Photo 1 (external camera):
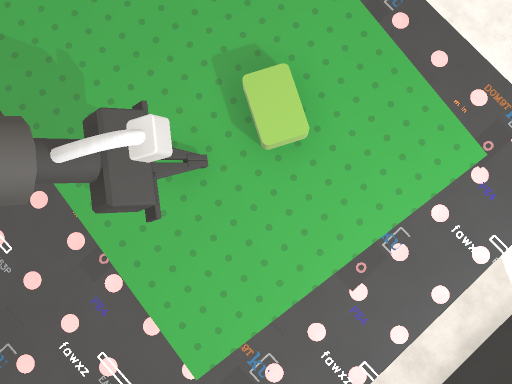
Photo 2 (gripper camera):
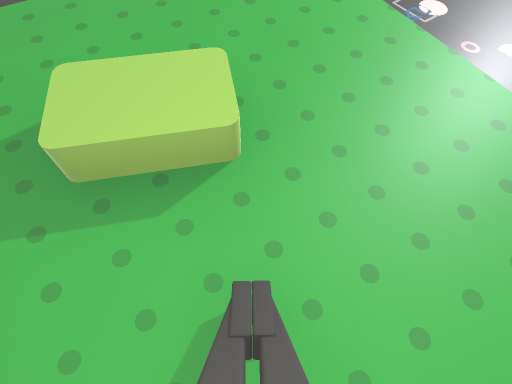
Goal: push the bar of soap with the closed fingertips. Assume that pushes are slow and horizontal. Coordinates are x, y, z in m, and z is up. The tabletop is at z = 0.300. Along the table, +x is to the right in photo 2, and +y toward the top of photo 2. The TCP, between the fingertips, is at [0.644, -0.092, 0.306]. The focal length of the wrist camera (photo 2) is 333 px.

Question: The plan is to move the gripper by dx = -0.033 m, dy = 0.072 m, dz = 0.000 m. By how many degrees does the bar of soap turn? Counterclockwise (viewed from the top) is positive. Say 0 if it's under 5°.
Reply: 7
